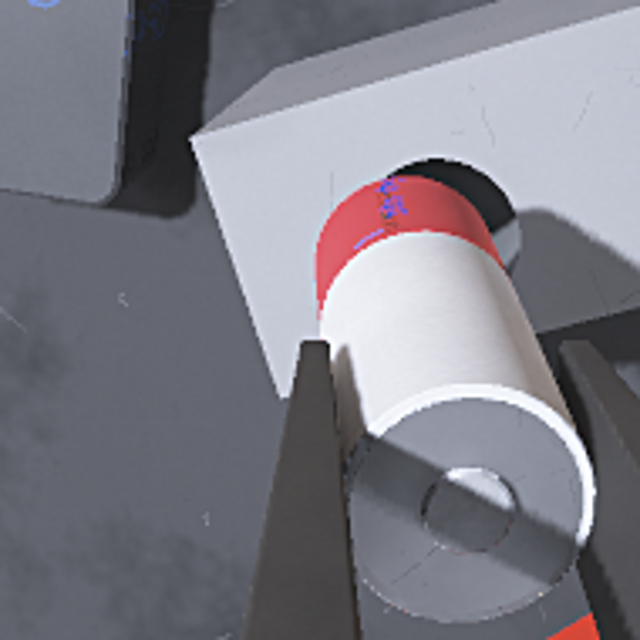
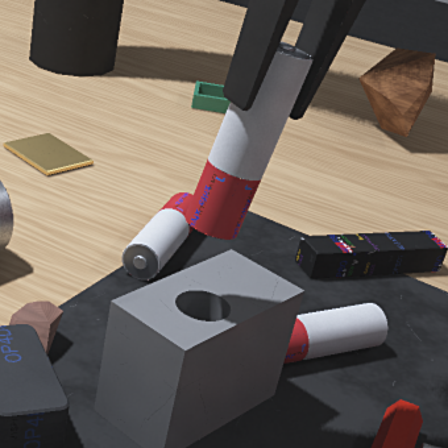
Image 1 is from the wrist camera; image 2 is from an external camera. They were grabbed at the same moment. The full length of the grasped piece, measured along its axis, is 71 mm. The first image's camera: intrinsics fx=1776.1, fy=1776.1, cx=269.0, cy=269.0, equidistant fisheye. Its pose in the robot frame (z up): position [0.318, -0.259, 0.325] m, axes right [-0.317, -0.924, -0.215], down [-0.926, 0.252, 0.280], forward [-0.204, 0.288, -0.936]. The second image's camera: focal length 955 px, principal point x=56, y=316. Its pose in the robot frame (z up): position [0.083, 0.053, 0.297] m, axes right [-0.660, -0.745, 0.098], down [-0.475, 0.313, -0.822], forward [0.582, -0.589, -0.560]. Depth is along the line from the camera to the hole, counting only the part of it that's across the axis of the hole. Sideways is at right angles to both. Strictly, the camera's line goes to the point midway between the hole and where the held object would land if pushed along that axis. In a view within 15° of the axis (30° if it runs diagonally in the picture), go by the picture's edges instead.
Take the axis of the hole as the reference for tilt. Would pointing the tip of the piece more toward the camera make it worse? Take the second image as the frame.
Yes

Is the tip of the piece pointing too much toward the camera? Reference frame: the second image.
Yes

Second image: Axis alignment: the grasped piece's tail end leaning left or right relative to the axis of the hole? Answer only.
Right

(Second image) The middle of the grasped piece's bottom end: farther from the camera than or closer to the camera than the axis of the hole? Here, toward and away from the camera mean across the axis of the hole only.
Farther

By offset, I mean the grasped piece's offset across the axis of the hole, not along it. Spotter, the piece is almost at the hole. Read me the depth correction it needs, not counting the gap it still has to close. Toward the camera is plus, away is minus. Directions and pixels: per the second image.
+5 mm

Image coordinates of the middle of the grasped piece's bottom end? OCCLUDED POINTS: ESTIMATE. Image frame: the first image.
x=404, y=262

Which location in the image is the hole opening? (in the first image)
x=439, y=238

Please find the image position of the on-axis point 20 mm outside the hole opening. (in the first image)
x=419, y=280

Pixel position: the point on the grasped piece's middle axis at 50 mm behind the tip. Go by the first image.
x=444, y=417

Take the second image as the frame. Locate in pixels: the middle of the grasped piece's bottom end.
x=210, y=226

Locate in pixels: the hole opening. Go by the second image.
x=203, y=305

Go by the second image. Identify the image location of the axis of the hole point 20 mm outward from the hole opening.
x=212, y=262

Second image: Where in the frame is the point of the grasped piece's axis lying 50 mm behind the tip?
x=262, y=102

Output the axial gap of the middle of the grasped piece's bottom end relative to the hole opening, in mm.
32 mm

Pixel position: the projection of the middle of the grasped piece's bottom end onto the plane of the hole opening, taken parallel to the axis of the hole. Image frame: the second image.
x=195, y=297

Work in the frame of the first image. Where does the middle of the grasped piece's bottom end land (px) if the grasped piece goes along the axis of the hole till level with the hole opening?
x=438, y=196
